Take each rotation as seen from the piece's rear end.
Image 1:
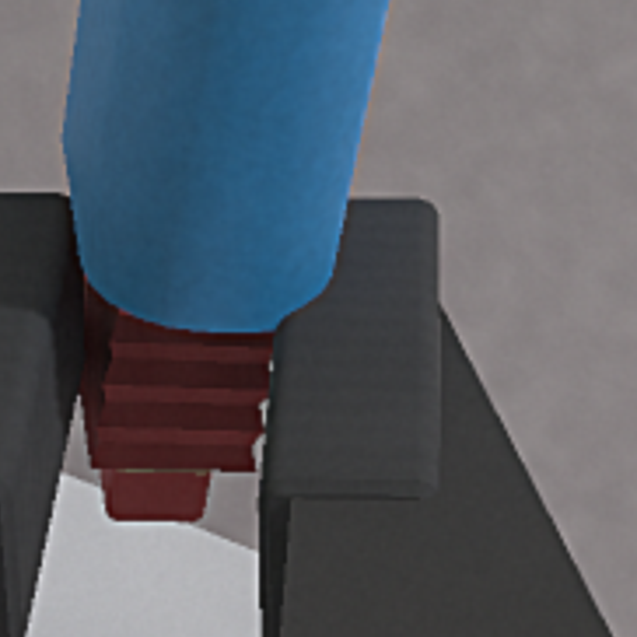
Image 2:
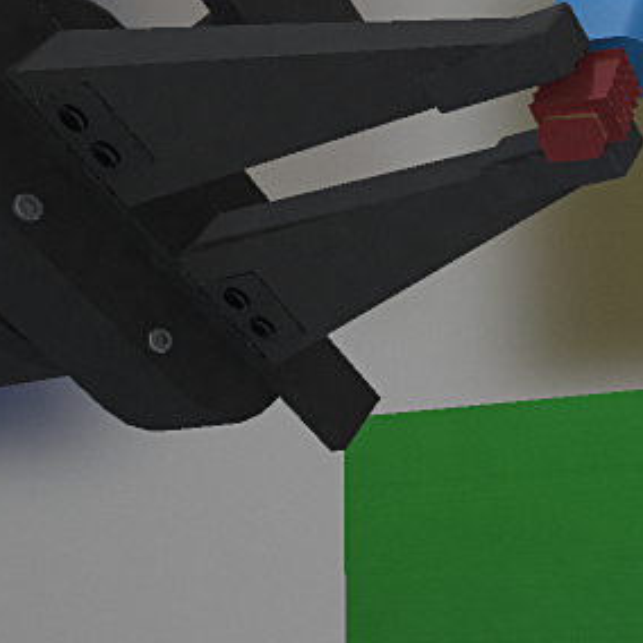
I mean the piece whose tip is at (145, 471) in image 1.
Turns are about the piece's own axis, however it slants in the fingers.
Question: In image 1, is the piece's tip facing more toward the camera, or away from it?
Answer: away

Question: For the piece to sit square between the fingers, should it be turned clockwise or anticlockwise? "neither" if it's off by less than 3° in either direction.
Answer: clockwise
